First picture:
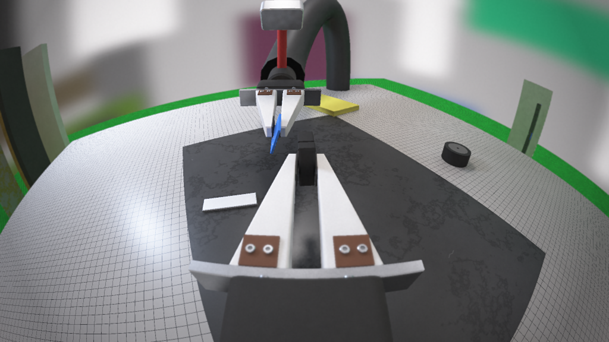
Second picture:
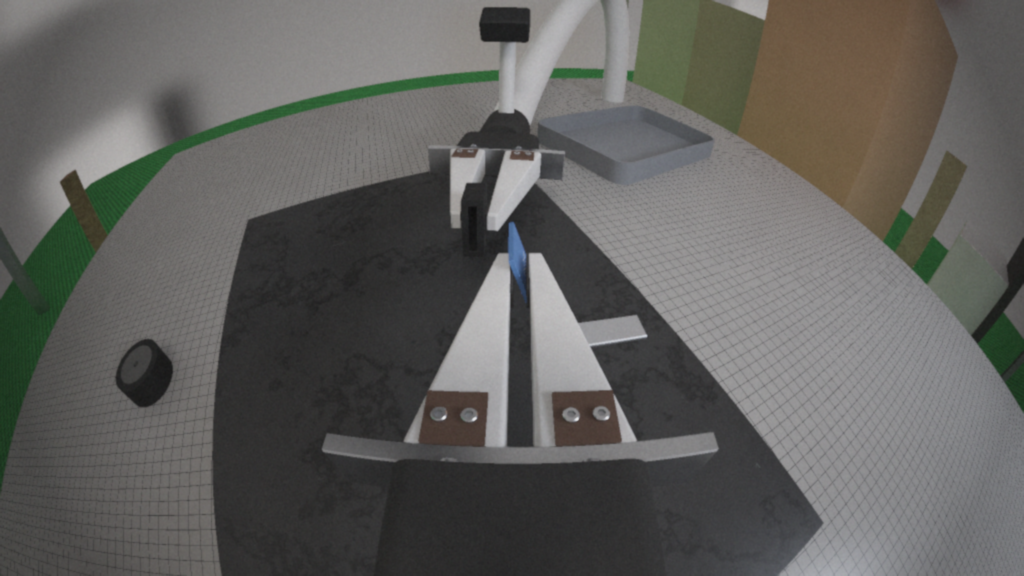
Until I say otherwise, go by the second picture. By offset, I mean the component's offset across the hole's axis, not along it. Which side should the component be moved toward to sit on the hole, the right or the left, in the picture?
left

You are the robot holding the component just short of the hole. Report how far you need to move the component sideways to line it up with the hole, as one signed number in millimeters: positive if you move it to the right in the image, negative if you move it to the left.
-23.5 mm

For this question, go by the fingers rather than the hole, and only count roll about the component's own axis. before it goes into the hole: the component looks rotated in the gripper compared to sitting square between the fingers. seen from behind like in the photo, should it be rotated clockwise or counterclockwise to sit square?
clockwise

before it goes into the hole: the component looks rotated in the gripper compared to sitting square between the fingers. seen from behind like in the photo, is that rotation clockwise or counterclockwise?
counterclockwise

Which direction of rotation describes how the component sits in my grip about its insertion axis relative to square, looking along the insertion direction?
Counterclockwise

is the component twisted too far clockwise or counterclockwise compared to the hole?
counterclockwise

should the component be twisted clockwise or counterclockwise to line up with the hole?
clockwise

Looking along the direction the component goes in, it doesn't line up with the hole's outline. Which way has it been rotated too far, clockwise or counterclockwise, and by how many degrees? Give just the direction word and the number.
counterclockwise 20
